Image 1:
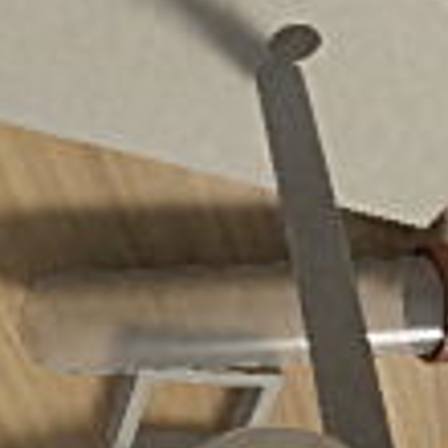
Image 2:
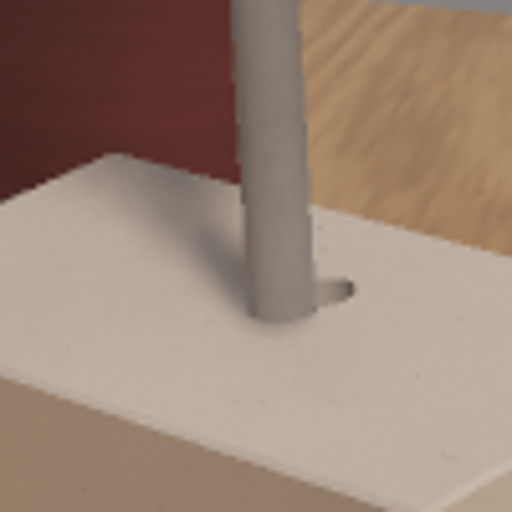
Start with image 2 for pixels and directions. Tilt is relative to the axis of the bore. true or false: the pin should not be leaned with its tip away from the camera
false
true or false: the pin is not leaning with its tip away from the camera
true
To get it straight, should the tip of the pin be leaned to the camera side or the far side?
Lean it 6° to the far side.
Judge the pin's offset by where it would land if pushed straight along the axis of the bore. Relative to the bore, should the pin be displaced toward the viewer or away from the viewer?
Away from the viewer
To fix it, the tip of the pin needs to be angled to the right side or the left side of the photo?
It needs to be angled to the right side.
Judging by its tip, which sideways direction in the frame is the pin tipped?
Left
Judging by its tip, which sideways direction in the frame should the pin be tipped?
Right
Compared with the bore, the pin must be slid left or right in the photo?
Right
